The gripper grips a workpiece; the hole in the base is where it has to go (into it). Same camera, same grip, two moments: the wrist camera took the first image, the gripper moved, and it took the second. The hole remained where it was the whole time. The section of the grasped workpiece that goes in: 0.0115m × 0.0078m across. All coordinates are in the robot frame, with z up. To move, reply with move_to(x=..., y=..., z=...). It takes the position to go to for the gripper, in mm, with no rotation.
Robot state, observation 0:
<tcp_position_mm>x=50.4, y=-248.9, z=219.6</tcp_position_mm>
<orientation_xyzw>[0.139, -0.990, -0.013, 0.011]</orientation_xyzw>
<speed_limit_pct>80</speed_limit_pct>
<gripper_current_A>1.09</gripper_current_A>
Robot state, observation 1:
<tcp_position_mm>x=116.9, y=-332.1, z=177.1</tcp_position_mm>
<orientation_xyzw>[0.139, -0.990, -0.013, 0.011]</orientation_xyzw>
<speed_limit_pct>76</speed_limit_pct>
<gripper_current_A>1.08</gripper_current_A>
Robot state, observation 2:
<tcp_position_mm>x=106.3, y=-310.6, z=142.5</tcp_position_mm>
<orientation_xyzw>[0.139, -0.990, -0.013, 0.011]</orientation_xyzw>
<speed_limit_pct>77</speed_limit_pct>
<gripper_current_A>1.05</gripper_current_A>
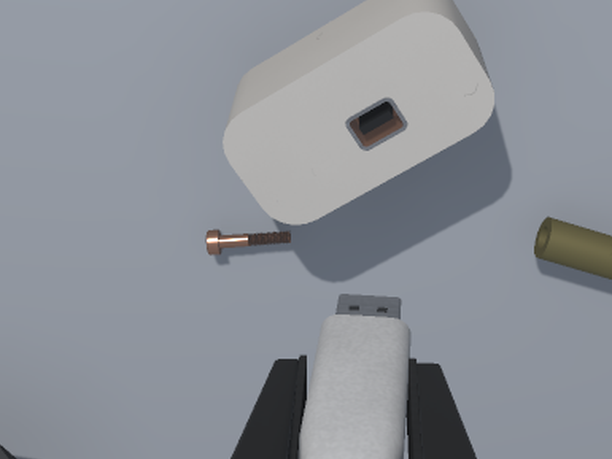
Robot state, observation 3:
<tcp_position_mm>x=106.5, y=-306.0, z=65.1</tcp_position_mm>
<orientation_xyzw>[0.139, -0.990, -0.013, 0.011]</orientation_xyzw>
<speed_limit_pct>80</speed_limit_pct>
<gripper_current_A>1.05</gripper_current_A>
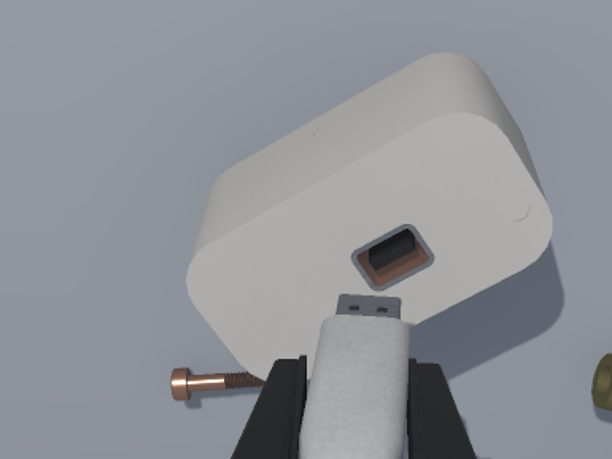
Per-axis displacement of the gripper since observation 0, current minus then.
x=56.1, y=-57.1, z=-154.5
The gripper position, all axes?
x=106.5, y=-306.0, z=65.1
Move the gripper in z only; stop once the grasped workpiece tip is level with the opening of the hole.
move_to(x=106.5, y=-306.0, z=53.8)
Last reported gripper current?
1.05 A
